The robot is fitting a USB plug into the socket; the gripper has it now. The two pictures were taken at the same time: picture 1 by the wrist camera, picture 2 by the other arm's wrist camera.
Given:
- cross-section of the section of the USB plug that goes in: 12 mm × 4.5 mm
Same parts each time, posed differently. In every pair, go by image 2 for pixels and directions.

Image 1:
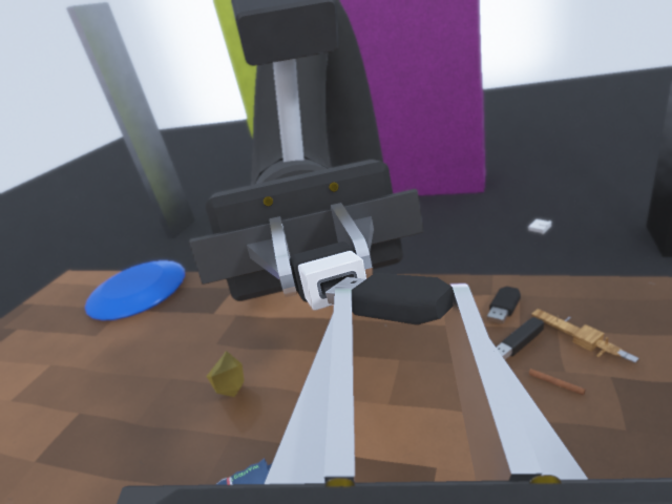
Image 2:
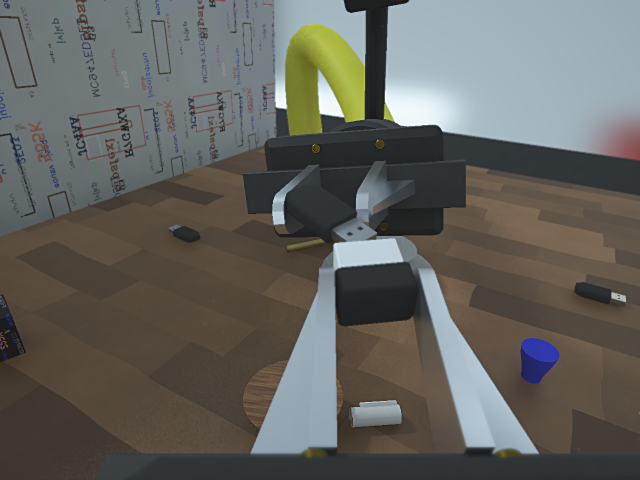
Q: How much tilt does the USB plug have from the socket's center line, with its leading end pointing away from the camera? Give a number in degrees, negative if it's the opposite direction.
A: 10.3

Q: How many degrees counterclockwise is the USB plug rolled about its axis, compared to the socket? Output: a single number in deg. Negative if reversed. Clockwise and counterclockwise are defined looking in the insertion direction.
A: 2.5
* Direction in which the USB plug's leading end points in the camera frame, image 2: [0.65, 0.50, -0.57]
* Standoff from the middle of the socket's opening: 5.6 mm

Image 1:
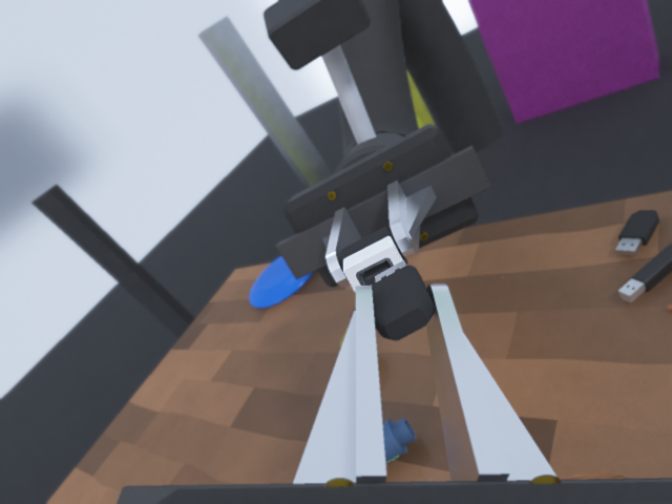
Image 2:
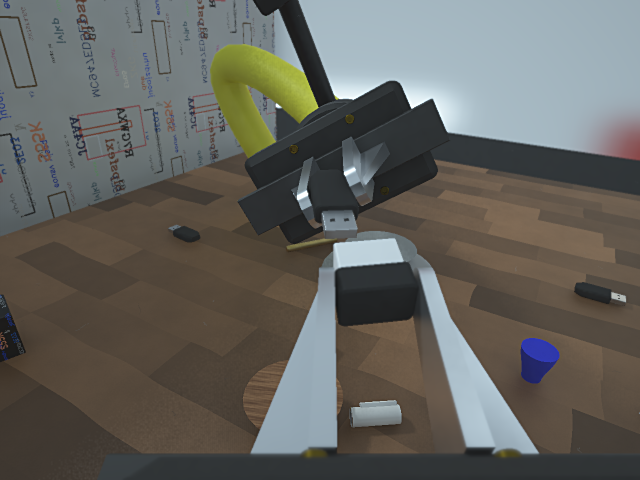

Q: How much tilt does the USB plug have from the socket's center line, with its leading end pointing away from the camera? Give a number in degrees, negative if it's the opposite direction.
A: 0.0

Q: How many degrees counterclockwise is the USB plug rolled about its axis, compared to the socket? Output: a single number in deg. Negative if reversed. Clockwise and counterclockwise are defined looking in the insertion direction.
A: 3.1

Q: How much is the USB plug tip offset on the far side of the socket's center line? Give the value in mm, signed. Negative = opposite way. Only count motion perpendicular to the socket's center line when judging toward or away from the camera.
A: -2.3
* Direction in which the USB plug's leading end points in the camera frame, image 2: [0.12, 0.65, -0.75]
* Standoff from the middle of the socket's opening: 11.2 mm

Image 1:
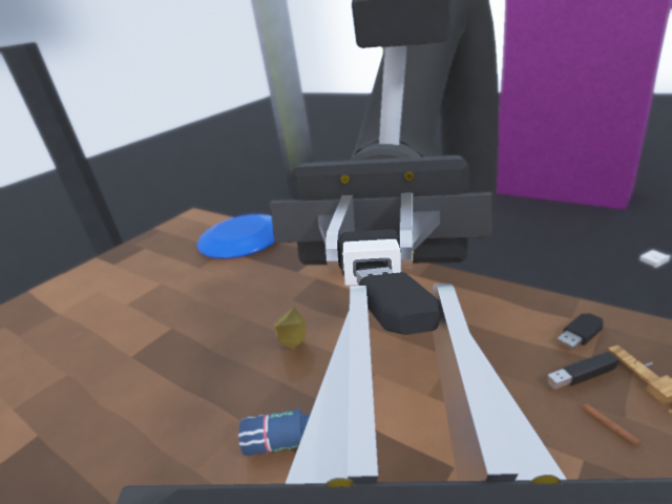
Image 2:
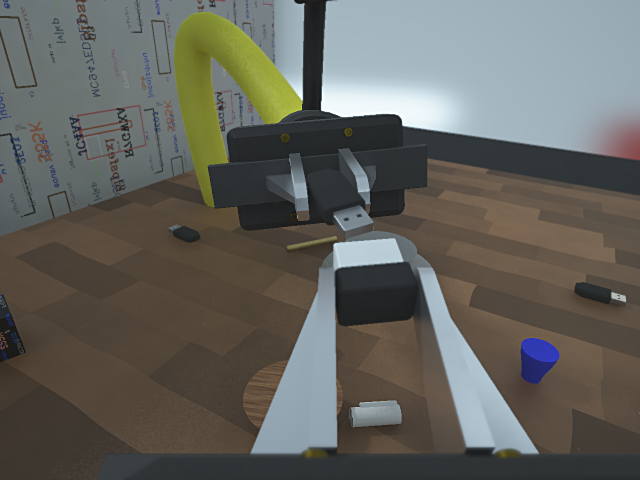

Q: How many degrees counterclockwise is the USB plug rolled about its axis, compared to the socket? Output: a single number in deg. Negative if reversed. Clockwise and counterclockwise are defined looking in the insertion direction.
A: -2.2

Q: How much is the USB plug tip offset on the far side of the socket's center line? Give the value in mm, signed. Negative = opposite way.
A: -1.3
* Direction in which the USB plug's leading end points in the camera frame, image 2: [0.38, 0.60, -0.70]
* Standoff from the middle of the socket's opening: 11.8 mm
